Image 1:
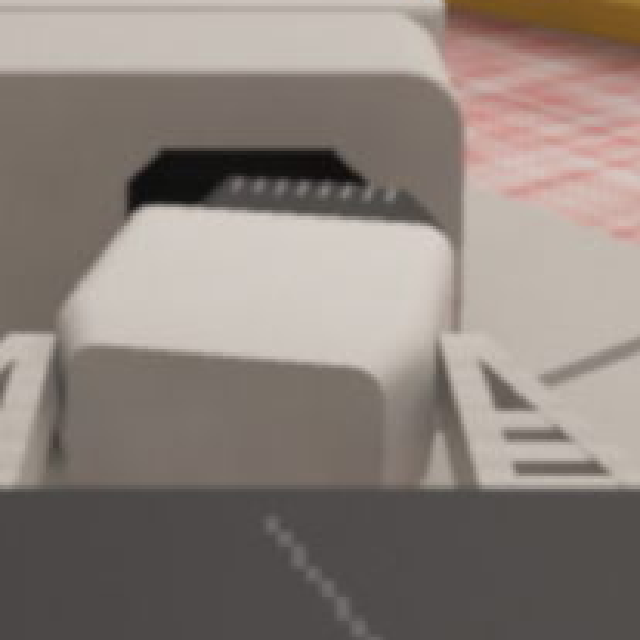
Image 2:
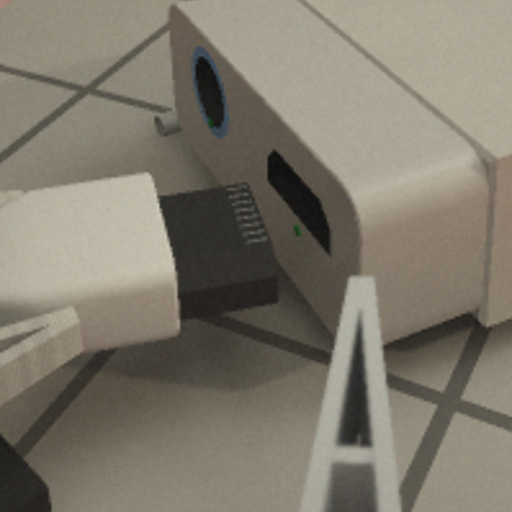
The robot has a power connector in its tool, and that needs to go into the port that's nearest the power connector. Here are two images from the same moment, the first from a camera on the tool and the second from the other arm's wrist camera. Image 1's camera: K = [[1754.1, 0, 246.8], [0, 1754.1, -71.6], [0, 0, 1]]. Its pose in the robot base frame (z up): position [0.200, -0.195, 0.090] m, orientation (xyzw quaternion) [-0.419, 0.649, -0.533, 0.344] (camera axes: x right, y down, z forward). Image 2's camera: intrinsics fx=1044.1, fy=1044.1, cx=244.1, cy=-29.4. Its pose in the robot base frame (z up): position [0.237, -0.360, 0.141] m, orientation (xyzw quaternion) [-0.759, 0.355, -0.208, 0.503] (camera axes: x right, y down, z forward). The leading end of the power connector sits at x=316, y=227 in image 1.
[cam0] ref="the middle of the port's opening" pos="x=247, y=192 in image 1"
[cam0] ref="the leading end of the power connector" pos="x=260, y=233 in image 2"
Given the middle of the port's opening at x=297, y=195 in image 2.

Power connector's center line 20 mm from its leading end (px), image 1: x=279, y=308
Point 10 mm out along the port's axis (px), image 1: x=247, y=228
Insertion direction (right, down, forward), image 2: [0.91, -0.20, 0.36]
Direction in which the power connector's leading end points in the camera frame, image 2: [0.97, -0.11, 0.20]
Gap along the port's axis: 10.2 mm
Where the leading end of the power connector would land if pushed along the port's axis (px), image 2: x=314, y=215
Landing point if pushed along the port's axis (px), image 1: x=312, y=190

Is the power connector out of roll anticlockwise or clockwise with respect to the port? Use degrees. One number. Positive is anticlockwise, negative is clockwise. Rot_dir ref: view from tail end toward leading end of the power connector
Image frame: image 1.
0

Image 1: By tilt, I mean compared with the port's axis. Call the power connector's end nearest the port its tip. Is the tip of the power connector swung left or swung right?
It's swung right.

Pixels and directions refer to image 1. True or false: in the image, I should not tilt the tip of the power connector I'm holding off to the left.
False

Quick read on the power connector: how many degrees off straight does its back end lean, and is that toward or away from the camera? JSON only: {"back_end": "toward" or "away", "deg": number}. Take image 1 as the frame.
{"back_end": "toward", "deg": 2}

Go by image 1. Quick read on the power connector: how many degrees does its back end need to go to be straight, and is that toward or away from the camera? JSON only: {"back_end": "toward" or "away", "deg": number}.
{"back_end": "away", "deg": 2}

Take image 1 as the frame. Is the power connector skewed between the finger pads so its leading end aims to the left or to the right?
Right

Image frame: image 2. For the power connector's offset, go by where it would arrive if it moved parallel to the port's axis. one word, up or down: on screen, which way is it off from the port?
down

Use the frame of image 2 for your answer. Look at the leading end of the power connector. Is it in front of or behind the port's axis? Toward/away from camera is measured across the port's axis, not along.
In front

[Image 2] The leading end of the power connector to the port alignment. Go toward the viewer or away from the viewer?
Away
